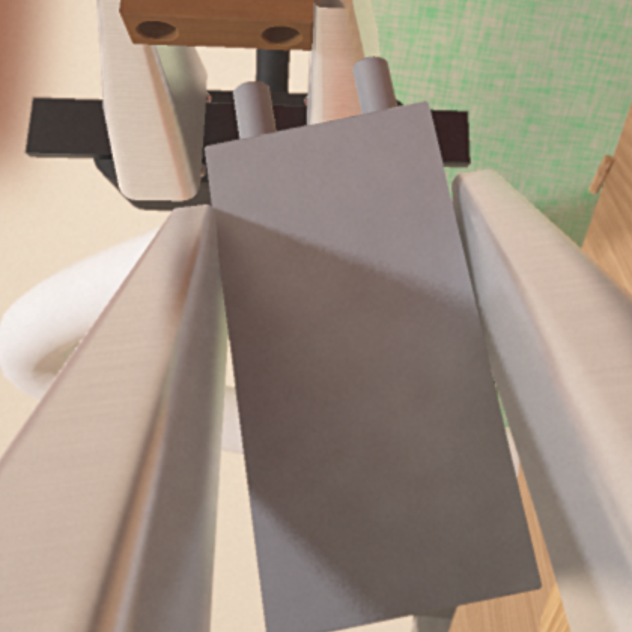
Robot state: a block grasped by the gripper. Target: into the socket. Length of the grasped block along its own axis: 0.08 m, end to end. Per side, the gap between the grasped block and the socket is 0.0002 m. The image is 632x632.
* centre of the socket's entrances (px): (220, 34)
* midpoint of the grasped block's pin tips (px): (310, 75)
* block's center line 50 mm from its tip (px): (364, 375)
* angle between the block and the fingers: 41 degrees
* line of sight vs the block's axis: 65 degrees
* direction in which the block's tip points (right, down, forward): [-0.19, -0.93, 0.32]
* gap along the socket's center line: 0.60 cm
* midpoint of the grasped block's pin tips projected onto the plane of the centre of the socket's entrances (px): (311, 44)

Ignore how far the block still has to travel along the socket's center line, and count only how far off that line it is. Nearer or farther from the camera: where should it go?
nearer

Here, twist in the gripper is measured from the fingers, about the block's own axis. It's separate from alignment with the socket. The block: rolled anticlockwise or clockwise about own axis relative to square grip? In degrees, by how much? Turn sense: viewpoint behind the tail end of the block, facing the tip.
anticlockwise, 5 degrees

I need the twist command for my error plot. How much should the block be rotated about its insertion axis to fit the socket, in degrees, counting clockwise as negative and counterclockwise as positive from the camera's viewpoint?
-10°

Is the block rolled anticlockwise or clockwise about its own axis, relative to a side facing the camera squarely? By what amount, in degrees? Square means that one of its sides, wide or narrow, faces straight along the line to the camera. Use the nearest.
anticlockwise, 4 degrees

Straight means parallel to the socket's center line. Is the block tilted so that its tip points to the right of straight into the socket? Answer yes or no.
no

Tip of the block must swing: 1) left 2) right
2
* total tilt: 10 degrees
